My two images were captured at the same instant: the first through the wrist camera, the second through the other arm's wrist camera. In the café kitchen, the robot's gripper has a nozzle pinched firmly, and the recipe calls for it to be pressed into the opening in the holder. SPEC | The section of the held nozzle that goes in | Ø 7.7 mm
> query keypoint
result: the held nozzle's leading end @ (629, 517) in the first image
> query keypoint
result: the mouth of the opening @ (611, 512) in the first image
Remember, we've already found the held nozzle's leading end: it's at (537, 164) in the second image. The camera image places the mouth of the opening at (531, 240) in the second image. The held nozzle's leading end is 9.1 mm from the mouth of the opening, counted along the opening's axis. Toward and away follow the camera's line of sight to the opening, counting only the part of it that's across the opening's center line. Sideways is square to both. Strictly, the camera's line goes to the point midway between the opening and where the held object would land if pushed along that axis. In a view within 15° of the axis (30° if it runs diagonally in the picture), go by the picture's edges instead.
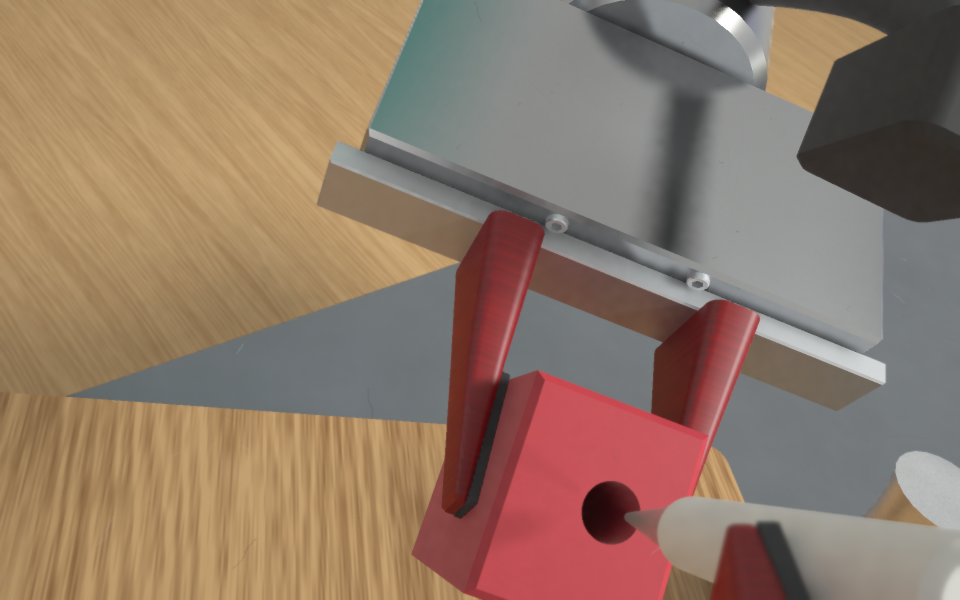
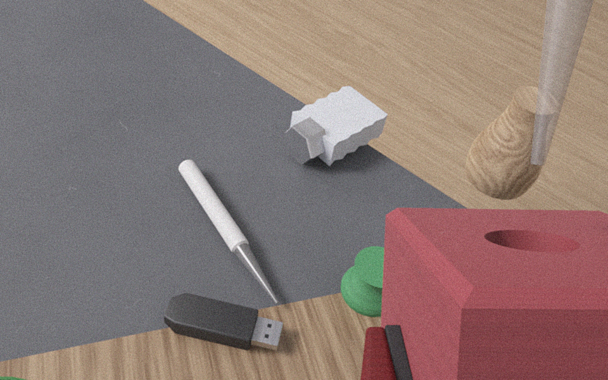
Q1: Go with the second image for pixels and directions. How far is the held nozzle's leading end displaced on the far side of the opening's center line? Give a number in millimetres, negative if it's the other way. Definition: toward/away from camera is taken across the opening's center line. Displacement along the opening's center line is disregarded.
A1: 0
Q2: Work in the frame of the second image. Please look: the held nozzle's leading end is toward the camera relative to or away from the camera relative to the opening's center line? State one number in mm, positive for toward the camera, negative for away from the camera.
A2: 0
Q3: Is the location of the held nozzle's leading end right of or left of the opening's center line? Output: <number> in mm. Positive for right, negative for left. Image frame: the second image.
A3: 0
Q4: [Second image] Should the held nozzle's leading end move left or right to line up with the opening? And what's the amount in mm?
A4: 0 mm
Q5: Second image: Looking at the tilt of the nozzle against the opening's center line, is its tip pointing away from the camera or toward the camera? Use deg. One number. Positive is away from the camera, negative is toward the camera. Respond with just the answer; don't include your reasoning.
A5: -5
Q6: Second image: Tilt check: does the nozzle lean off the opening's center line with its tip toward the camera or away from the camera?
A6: toward
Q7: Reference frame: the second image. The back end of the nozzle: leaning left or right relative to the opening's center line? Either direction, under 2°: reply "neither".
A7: right
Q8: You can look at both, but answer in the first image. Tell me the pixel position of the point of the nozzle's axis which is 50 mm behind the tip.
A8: (730, 543)
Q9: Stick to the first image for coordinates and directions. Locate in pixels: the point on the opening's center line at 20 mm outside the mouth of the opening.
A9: (655, 520)
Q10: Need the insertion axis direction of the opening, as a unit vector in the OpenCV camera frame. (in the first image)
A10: [-0.21, 0.16, 0.97]
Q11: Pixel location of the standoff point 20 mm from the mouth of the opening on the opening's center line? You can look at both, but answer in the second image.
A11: (545, 71)
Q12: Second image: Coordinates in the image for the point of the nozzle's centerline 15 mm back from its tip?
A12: (562, 36)
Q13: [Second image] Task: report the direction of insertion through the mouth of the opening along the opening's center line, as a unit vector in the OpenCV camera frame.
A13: [-0.02, 0.99, 0.16]
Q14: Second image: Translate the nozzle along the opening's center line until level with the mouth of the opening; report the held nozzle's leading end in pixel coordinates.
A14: (531, 239)
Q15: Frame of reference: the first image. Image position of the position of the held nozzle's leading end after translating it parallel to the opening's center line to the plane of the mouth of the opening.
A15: (610, 514)
